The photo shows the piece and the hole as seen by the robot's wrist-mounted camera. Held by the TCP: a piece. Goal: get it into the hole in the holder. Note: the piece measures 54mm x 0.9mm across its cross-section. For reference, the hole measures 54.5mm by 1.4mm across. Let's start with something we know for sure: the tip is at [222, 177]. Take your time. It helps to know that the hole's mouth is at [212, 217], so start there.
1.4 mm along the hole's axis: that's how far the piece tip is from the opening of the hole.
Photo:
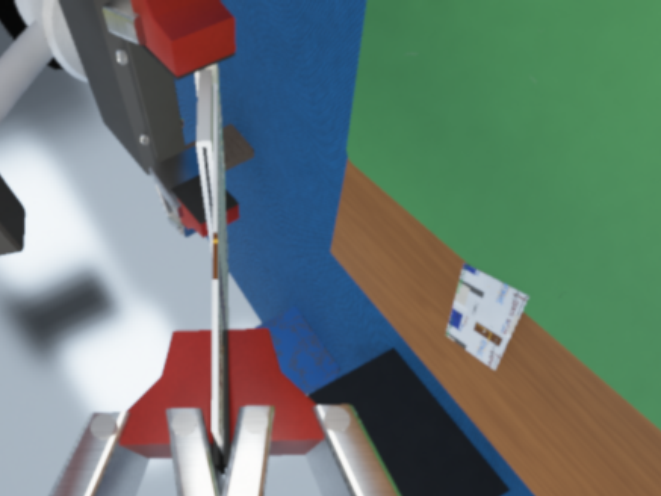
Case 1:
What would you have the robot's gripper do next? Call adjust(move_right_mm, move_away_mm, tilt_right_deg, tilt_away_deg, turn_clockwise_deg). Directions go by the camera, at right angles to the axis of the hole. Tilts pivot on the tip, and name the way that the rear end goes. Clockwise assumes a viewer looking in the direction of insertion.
adjust(-3.3, 17.8, 0, 0, 0)
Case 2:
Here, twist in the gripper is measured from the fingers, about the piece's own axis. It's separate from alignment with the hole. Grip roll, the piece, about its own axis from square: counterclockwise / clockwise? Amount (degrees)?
0°
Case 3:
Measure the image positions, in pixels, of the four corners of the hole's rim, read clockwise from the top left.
[202, 149], [206, 149], [219, 263], [216, 263]
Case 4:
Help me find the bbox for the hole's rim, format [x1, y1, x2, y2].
[202, 149, 219, 263]
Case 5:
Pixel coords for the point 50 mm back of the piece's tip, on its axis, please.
[223, 314]
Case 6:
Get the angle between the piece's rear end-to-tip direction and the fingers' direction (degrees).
0°
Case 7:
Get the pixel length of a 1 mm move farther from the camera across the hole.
2.1
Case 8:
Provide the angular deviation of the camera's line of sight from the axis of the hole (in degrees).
45°
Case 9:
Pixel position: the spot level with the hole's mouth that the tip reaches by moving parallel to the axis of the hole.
[222, 174]
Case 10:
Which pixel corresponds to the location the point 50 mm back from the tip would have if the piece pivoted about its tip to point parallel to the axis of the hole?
[223, 314]
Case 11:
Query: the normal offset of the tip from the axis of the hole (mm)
18 mm
